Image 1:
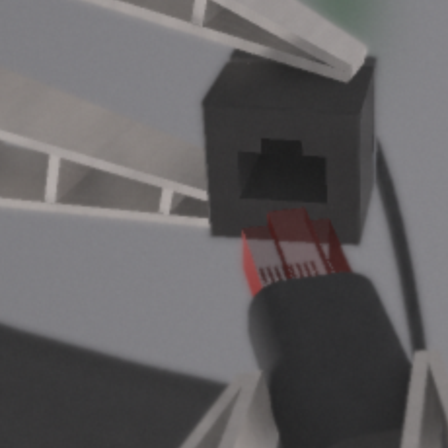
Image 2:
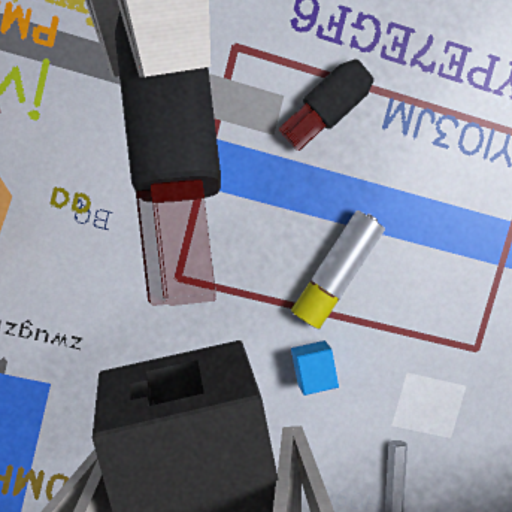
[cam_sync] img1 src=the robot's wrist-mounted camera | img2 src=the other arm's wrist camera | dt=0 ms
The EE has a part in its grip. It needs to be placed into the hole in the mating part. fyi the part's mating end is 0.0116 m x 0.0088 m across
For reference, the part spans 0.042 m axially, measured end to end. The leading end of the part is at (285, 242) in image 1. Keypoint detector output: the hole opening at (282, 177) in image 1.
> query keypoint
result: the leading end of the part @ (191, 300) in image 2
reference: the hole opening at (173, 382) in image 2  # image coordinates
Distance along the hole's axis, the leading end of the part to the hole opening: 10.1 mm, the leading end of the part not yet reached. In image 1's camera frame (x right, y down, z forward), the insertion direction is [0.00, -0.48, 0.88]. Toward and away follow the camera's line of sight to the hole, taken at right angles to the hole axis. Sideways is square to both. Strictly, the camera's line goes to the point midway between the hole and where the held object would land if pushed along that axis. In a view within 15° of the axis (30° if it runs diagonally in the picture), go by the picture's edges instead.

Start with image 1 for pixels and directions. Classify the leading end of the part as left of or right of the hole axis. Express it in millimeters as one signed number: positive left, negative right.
-3

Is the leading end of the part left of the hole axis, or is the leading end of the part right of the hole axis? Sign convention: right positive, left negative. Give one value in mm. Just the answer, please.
3

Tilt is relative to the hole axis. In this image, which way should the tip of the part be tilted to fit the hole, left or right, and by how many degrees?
Right, 23 degrees

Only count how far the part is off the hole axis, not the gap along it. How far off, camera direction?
4 mm too far from the camera.

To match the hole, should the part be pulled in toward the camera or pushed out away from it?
Pulled in
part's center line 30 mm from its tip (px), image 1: (342, 389)
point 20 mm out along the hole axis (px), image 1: (254, 248)
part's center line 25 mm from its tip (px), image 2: (170, 117)
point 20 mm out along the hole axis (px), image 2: (140, 239)
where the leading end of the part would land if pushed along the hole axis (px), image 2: (206, 368)
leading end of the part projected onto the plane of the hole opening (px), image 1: (298, 207)

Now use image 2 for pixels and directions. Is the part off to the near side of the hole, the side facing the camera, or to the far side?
far

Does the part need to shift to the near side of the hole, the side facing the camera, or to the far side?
near
